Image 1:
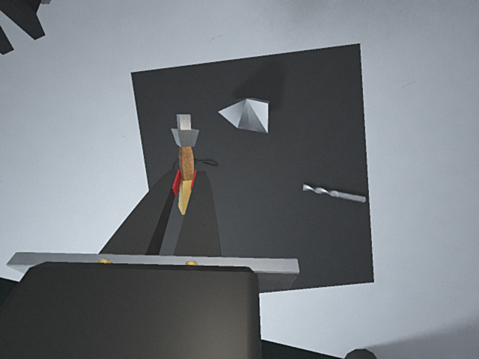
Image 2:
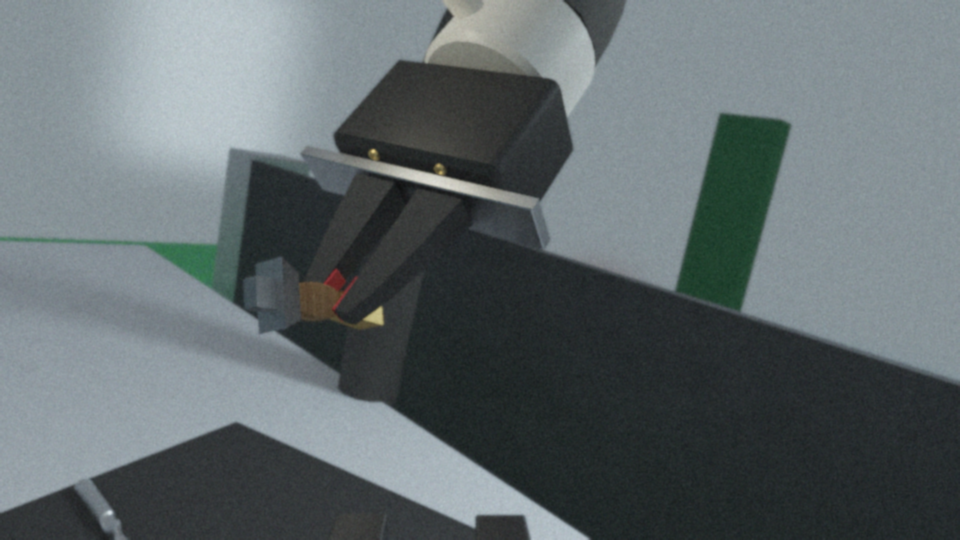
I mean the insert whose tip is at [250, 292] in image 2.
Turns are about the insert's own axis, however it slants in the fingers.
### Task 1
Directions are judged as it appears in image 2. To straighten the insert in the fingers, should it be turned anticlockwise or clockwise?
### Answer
Clockwise
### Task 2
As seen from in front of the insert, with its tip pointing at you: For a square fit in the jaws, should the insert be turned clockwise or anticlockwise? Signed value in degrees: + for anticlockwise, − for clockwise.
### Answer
-27
